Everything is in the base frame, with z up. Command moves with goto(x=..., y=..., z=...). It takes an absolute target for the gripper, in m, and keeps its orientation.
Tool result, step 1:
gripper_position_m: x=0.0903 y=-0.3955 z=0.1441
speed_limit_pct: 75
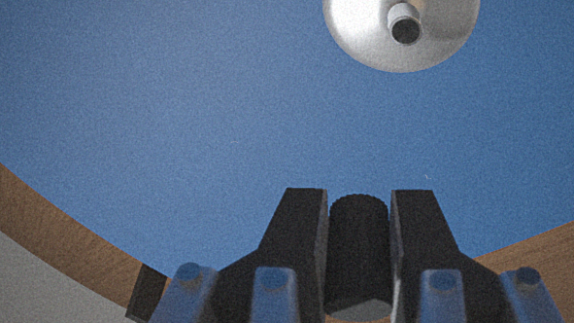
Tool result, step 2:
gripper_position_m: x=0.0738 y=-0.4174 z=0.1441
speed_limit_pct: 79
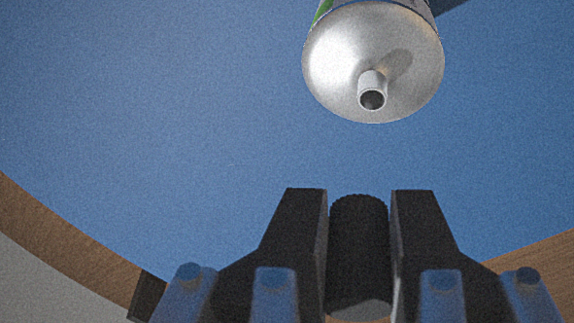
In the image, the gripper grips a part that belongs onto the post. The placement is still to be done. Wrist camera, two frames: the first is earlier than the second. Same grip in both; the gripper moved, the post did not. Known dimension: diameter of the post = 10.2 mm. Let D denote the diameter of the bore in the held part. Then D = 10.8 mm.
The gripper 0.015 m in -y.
goto(x=0.0738, y=-0.4324, z=0.1441)
